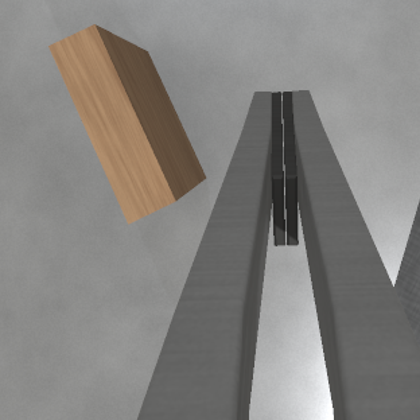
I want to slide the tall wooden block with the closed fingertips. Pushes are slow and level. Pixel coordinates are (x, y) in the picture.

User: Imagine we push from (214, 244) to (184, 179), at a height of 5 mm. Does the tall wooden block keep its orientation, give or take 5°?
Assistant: Yes.
